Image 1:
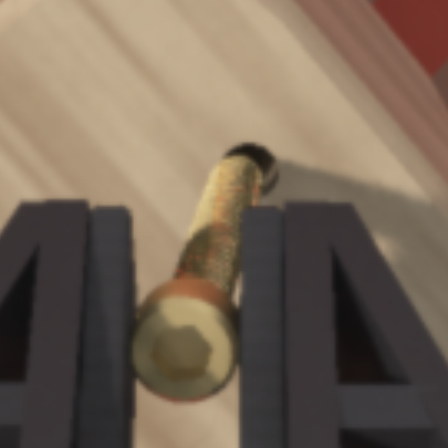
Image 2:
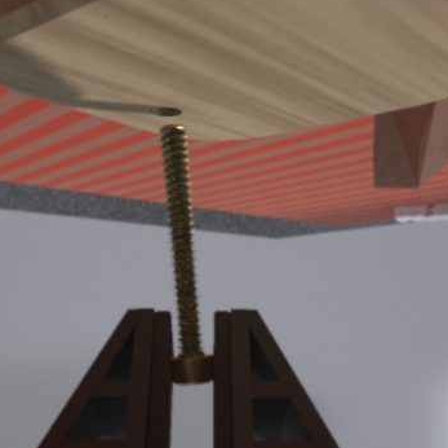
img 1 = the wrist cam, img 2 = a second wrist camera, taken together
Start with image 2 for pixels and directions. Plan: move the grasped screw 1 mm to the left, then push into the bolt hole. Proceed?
Not yet. Swing the grasped screw's tail end 5 degrees to the left and 2 degrees toward the viewer, pivoting on its tip. Then make that move, and push it straight in.
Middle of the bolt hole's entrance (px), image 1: [249, 171]
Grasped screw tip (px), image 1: [236, 181]
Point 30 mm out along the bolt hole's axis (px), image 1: [255, 397]
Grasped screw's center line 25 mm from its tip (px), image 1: [187, 337]
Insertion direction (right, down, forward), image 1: [0.01, -0.38, 0.92]
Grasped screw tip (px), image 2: [172, 127]
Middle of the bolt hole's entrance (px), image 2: [166, 111]
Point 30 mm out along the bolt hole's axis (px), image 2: [165, 399]
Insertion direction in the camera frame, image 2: [0.01, -1.00, -0.06]
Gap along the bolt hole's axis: 2 mm
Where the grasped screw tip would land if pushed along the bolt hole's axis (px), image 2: [172, 111]
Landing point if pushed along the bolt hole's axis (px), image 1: [236, 172]
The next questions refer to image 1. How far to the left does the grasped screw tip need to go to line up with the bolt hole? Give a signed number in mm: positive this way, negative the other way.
-1
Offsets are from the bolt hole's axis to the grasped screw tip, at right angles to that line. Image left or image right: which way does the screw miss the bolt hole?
Image left
